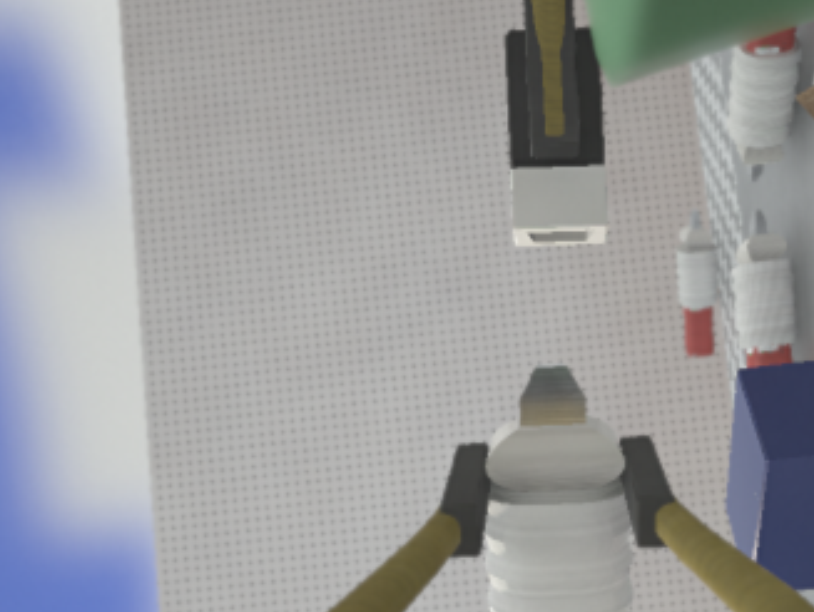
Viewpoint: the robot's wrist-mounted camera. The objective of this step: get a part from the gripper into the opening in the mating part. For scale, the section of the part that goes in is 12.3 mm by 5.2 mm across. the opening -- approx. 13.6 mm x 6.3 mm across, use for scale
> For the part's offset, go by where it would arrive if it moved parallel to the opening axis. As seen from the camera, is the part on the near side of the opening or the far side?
near
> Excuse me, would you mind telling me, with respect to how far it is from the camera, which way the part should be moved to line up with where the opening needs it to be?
Farther from the camera
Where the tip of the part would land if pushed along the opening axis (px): (544, 218)
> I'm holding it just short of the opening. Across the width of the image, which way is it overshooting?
To the left.
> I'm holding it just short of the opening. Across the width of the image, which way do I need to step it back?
To the right.
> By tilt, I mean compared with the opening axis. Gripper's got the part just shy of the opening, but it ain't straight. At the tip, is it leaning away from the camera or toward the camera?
Toward
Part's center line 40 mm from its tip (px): (559, 564)
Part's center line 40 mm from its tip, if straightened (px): (561, 581)
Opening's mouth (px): (560, 236)
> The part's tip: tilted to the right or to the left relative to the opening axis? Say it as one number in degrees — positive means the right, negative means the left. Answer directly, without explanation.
0
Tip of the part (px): (551, 365)
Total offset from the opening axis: 11 mm
